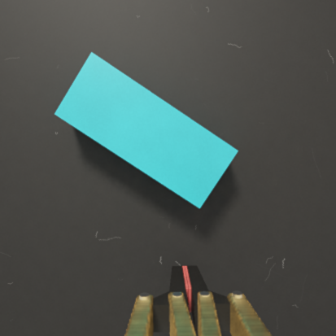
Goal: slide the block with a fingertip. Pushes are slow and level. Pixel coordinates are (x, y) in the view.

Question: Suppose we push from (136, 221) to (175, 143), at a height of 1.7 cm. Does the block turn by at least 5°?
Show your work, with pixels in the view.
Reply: In the view, it goes mostly up.
The center of mass is at (148, 135).
The push's line passes right of the center of mass.
Pushing up, right of the center of mass, turns it counterclockwise.
Answer: Yes.
